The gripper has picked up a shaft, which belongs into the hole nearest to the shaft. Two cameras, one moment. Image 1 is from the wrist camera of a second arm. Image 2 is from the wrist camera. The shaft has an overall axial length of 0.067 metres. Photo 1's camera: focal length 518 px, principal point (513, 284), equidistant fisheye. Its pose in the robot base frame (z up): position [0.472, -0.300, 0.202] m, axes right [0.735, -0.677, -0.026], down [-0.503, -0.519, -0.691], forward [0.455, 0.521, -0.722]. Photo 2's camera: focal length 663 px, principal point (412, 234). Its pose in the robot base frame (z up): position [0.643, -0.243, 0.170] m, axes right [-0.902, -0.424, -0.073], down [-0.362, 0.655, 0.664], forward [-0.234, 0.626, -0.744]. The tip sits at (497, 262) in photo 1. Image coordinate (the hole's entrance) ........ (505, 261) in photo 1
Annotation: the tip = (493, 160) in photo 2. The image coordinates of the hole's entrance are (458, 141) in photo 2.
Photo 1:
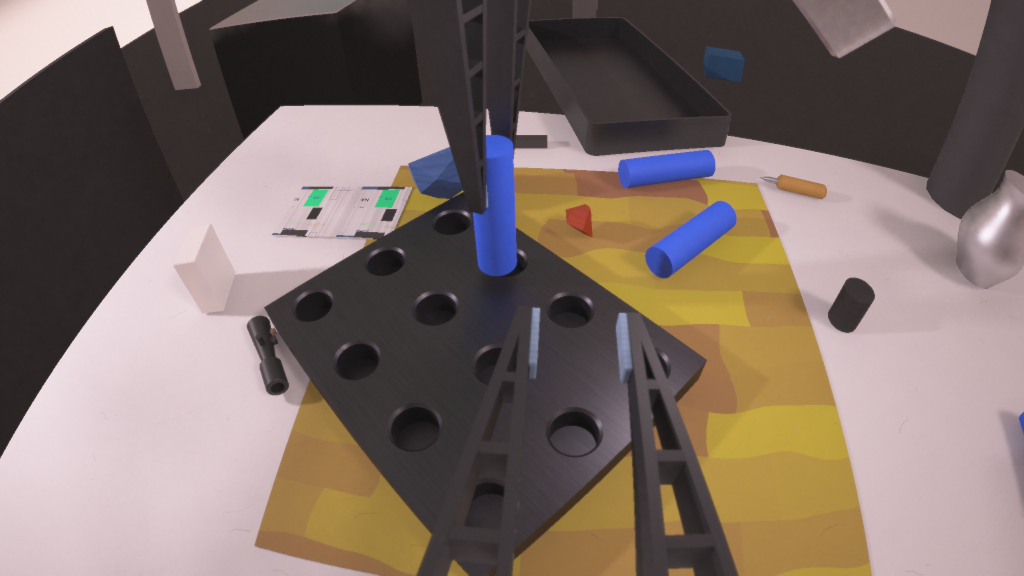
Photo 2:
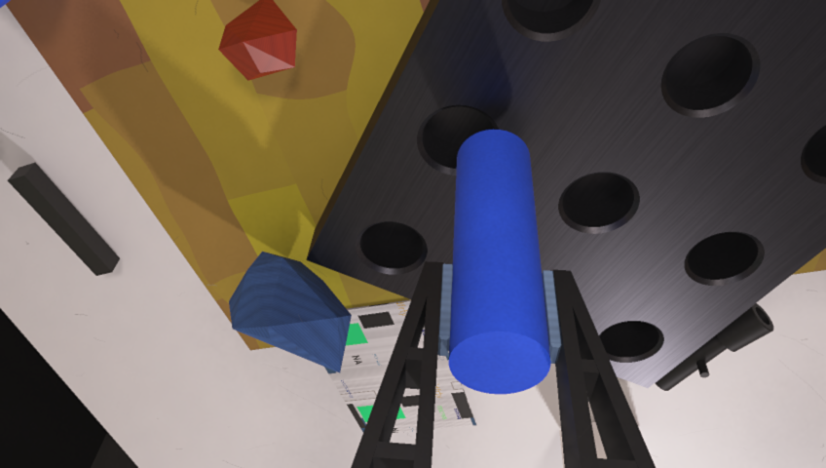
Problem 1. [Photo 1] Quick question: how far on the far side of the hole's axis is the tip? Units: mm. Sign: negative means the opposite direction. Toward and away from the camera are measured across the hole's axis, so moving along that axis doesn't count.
-8.3
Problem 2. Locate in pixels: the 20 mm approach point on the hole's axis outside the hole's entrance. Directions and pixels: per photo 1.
(504, 232)
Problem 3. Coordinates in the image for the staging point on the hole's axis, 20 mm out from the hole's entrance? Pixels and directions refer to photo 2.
(457, 186)
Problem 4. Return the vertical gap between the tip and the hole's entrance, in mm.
7.7
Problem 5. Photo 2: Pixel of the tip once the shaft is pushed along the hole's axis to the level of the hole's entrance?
(492, 144)
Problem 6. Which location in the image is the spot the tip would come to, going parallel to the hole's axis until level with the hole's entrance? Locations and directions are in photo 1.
(498, 273)
